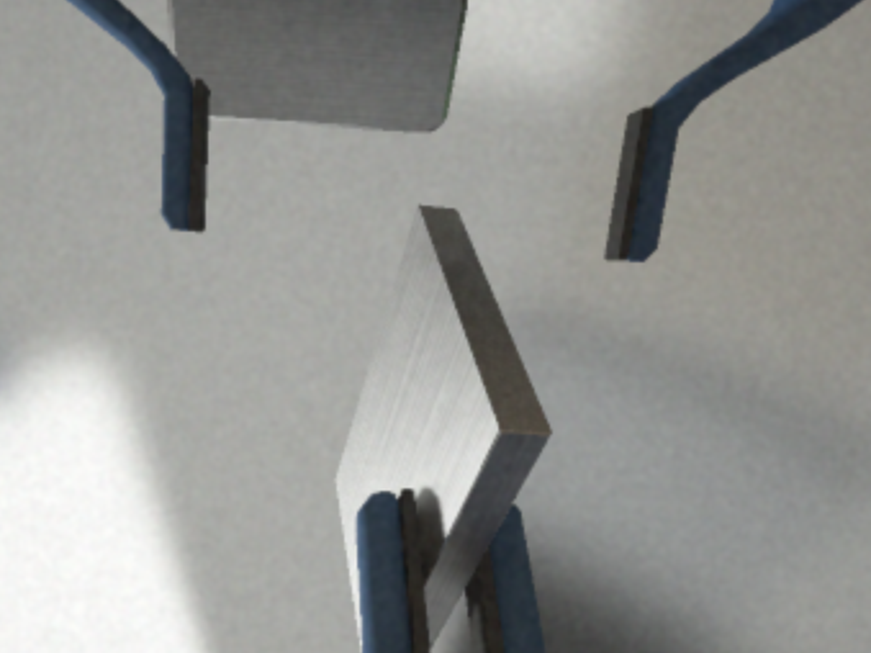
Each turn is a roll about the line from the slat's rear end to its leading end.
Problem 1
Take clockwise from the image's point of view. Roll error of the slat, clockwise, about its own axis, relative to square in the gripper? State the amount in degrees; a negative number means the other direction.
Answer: +7
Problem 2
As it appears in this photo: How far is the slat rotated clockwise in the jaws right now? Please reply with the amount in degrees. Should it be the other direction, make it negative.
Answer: +7
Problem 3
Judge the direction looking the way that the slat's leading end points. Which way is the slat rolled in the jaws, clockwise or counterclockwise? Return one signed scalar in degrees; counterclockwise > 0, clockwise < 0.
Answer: -7
